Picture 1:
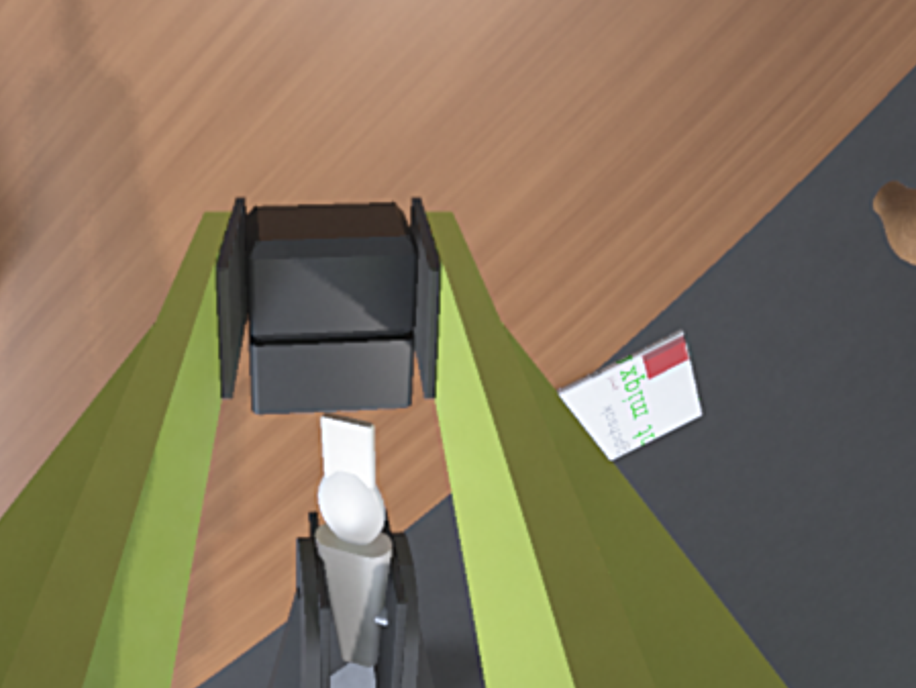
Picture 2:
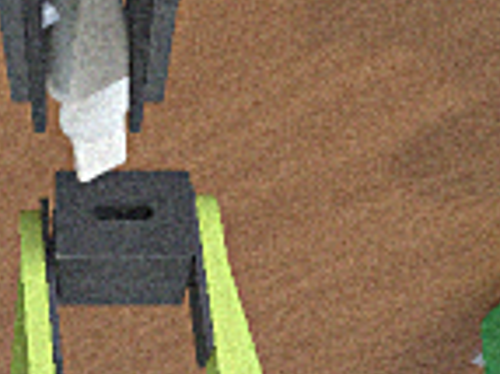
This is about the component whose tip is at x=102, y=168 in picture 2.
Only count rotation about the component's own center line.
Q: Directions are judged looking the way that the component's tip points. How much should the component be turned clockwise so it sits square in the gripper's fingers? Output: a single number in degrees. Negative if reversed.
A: +29
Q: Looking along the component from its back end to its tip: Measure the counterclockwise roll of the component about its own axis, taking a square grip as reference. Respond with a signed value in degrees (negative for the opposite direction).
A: +29
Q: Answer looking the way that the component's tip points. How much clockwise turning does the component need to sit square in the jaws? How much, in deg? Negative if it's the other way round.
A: +29
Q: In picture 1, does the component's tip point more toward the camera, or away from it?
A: Toward
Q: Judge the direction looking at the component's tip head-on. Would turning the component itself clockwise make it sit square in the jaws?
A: No
